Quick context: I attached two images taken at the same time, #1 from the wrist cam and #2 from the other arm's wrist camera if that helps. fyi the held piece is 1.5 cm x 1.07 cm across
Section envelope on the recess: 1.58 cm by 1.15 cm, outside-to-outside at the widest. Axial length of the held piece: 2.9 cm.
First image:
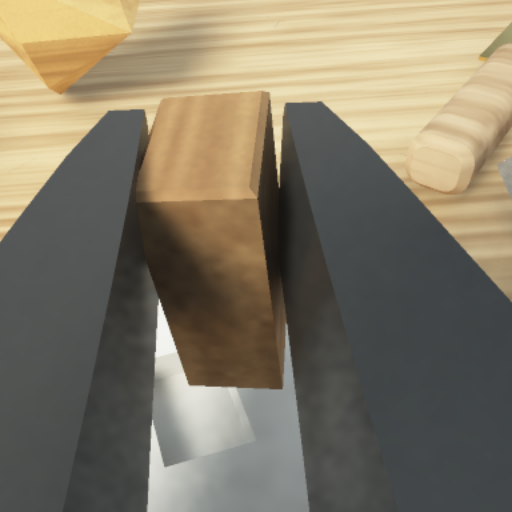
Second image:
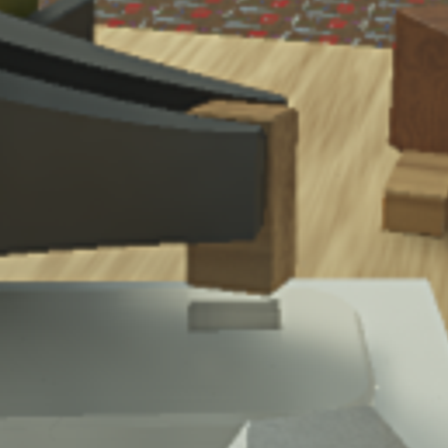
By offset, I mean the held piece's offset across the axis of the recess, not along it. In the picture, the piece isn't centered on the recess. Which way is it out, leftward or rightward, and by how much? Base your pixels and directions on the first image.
Rightward, 6.4 mm

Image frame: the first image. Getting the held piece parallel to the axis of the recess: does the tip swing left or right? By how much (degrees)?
Left, 7 degrees

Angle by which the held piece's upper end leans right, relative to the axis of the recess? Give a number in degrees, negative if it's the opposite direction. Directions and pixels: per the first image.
-7

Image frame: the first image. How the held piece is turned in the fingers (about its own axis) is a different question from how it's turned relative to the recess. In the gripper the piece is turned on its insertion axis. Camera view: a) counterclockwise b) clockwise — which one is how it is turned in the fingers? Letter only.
b

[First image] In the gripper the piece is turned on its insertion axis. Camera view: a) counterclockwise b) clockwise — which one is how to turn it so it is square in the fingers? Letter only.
a

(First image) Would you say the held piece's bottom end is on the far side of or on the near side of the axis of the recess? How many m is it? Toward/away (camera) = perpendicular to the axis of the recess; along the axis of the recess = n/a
Far side, 0.0026 m

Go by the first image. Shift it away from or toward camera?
Toward

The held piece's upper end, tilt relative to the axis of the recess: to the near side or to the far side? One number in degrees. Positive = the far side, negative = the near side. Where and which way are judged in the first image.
-3

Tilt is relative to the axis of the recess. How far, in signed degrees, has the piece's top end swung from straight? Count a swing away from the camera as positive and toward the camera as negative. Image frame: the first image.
-3°

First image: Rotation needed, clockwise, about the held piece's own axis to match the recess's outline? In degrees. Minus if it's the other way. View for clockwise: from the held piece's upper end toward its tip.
-25

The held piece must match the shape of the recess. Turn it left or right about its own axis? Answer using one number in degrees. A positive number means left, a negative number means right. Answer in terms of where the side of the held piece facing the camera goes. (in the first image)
-25
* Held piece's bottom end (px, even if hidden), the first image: [241, 335]
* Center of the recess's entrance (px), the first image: [193, 398]
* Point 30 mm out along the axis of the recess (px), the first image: [176, 221]
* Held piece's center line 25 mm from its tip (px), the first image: [209, 176]
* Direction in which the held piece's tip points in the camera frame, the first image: [0.17, 0.69, 0.70]
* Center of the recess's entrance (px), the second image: [234, 314]
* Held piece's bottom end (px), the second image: [241, 283]
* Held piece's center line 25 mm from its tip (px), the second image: [242, 135]
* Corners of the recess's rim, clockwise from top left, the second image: [188, 300], [279, 299], [282, 329], [187, 331]
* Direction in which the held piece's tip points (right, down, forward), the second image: [-0.03, 0.98, 0.20]
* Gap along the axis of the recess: 0.0092 m
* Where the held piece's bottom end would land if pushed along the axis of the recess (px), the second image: [240, 333]
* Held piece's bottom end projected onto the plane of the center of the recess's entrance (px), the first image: [241, 379]

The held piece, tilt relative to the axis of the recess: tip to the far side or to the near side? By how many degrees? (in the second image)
Near side, 7 degrees

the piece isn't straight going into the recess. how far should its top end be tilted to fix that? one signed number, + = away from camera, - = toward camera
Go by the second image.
-7°
